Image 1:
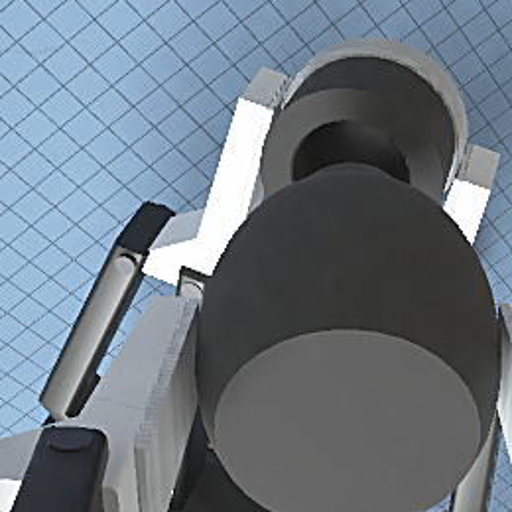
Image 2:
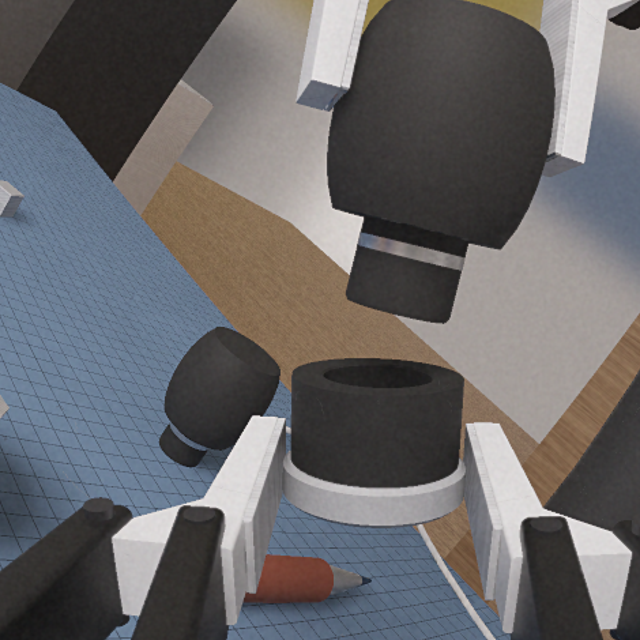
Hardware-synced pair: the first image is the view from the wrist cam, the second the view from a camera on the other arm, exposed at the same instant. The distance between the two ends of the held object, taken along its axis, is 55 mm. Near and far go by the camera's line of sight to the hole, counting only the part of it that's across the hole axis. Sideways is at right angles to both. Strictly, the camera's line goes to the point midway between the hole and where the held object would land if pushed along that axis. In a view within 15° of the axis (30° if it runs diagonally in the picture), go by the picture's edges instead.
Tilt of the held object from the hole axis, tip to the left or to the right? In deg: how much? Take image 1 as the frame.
Left, 11 degrees

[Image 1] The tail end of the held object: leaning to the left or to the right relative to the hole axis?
Right

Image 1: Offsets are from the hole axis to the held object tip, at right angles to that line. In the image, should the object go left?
Yes

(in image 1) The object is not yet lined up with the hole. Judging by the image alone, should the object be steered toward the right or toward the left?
Toward the left
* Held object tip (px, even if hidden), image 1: (350, 215)
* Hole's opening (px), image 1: (350, 176)
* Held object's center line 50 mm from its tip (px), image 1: (347, 410)
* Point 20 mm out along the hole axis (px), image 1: (323, 230)
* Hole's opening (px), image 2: (378, 374)
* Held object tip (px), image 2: (396, 310)
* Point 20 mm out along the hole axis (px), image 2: (382, 269)
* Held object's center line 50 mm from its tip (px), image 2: (459, 53)
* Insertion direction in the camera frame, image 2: [-0.04, 0.99, 0.11]
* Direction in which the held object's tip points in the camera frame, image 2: [-0.24, 0.97, 0.07]
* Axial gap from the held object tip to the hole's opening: 12.4 mm
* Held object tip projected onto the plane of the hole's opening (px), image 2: (393, 375)
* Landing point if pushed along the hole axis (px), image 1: (365, 182)

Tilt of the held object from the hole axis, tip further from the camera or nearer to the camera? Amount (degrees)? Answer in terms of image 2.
Nearer, 2 degrees

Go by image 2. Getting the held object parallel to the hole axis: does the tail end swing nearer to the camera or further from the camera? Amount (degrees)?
Nearer, 2 degrees
